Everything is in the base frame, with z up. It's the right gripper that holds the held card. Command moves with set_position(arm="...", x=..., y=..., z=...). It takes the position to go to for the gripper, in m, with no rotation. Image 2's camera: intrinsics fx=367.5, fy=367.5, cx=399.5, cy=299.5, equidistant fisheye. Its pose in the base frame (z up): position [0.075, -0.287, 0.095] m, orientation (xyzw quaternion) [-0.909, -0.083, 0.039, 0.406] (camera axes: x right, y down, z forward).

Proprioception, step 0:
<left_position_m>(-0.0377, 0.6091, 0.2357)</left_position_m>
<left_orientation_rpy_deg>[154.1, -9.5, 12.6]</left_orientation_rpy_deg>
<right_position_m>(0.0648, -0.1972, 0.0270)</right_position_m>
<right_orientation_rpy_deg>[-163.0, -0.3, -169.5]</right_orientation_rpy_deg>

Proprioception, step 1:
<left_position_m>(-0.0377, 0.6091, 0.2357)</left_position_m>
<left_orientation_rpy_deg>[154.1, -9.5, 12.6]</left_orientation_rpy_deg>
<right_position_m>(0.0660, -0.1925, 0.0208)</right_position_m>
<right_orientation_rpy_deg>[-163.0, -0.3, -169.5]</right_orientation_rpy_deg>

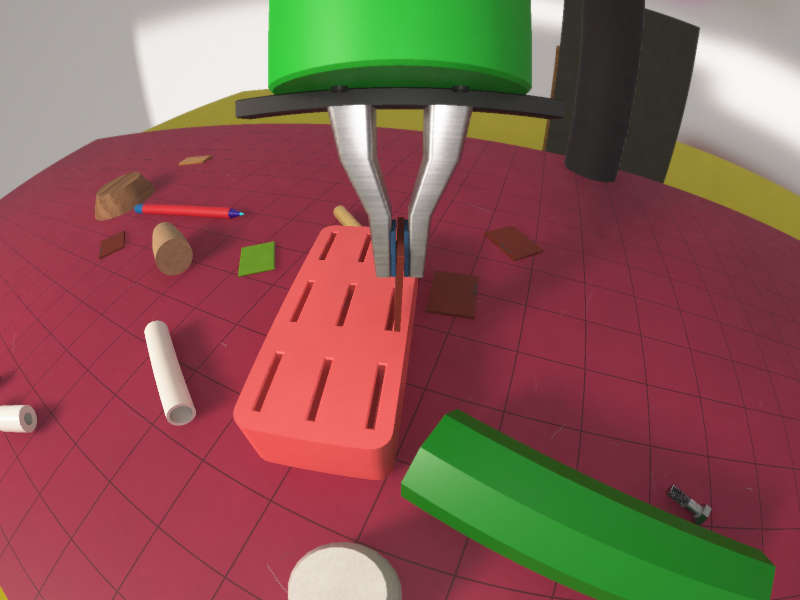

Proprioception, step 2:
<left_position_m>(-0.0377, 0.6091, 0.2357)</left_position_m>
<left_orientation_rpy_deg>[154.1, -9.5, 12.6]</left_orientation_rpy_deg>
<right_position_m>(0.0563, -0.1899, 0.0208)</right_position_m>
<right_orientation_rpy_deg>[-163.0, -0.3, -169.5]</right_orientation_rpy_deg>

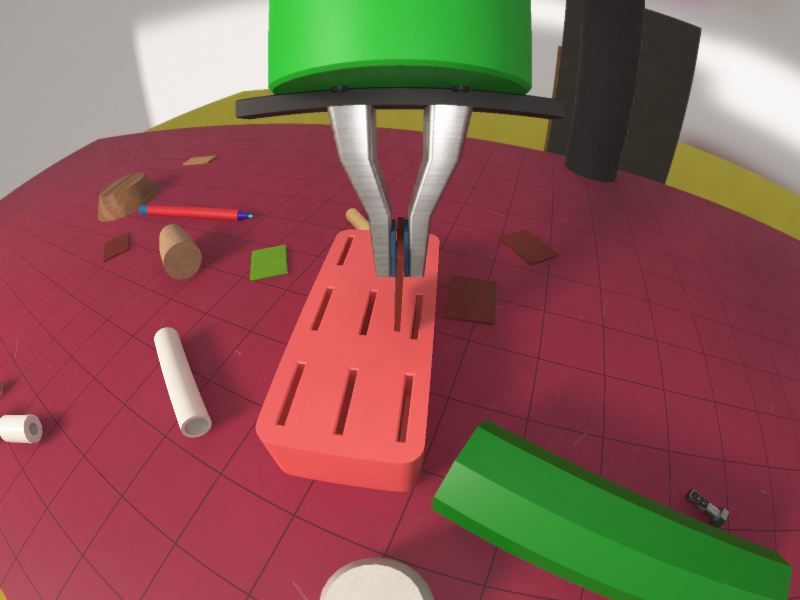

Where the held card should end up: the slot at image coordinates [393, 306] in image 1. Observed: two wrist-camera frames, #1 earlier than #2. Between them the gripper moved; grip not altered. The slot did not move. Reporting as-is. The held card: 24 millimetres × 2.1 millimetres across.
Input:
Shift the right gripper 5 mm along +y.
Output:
set_position(arm="right", x=0.0563, y=-0.1849, z=0.0208)

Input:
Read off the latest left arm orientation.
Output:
[154.1, -9.5, 12.6]
